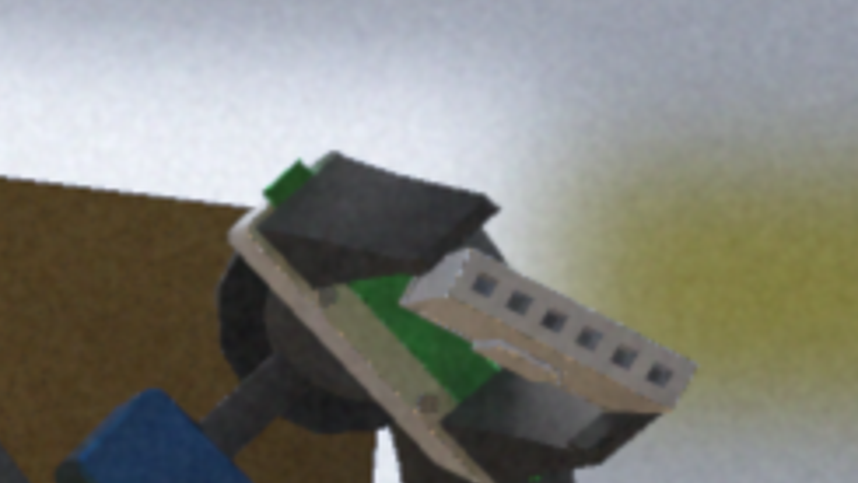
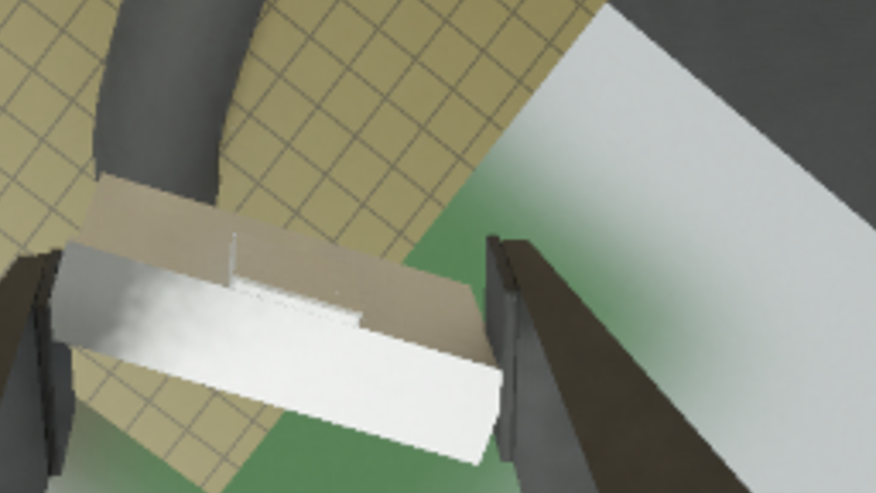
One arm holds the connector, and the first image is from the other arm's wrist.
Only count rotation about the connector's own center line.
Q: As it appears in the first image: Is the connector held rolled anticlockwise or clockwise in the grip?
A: Anticlockwise
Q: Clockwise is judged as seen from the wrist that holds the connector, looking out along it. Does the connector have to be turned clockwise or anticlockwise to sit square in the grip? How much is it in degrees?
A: Anticlockwise, 19°
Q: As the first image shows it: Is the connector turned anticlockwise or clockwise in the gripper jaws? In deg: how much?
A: Anticlockwise, 19°
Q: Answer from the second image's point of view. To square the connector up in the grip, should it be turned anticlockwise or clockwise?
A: Anticlockwise
